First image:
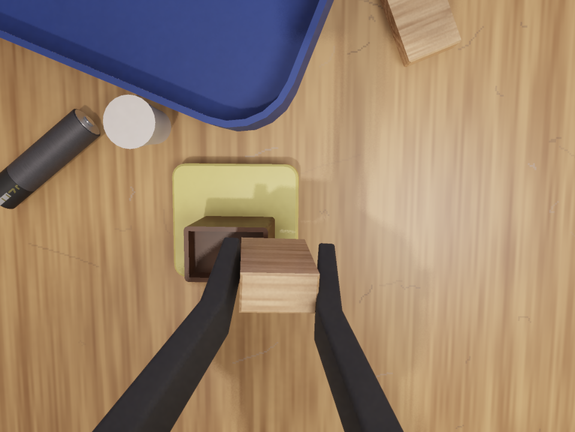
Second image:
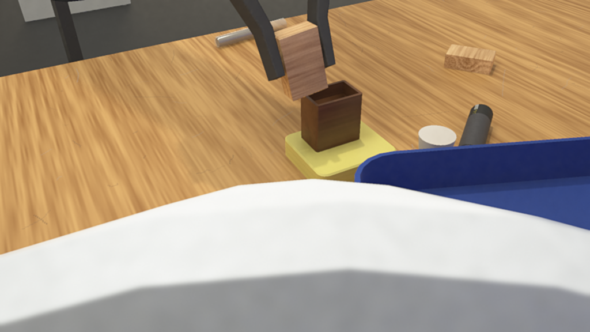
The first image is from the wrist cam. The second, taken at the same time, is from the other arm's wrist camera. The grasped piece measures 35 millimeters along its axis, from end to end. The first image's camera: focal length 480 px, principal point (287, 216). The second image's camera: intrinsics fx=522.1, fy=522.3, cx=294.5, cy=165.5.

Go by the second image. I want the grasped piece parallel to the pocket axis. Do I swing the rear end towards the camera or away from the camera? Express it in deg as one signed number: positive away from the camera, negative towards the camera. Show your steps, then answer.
If it were straight, the grasped piece would be seen about 62° from end-on
It's seen about 64° from end-on
Its rear end leans 64 - 62 = 2° away from the camera, so its tip points towards the camera
Final answer: -2
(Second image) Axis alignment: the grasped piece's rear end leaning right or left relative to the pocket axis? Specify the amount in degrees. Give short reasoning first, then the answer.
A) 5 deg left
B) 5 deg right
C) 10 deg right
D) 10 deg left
Tip at (306, 91)
30 mm back along its center line: (295, 37)
If it were straight, that would be at (305, 37)
The difference has a component of 10.5 px left
At about 2.01 px/mm, that's 10.5 / 2.01 = 5.2 mm
Its rear end leans asin(5.2 / 30) = 10° that way, so its tip points right
Final answer: D
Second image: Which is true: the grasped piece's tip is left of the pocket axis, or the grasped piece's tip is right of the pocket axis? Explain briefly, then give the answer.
Tip at (306, 91), pocket at (331, 92)
Gap along the axis ≈ 5.8 mm
Pushed straight in, it lands at (306, 101)
Its miss has a component of 24.8 px left
Scale that way ≈ 1.84 px/mm
Offset = 24.8 / 1.84 = 13.5 mm
Final answer: Left
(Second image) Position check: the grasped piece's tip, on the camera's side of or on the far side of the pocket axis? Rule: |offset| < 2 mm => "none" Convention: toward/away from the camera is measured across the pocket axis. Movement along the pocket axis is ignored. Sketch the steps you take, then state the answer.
The second image: tip at (306, 91), pocket at (331, 92)
The first image: tip at (272, 254), pocket at (225, 255)
Let g be the gap along the axis, d the offset away from the second image's camera, and s the offset to the right in the second image
s ≈ -13.5 mm
In the second image it looks 0.3 mm out along the axis: 0.89 g + 0.46 d + 0.01 s = 0.3
In the first image it looks -10.4 mm out along the axis: 0.27 g + 0.94 d + 0.2 s = -10.4
Solving: g = 5.5 mm, d = -9.8 mm
Final answer: Camera's side
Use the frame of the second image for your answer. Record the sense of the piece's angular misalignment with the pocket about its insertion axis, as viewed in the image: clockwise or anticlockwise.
clockwise
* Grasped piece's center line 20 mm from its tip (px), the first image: (276, 274)
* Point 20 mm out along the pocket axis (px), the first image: (213, 268)
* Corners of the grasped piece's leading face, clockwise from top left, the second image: (286, 94), (318, 82), (326, 88), (293, 101)
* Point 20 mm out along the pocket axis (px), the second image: (332, 58)
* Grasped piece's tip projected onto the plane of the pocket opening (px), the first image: (273, 250)
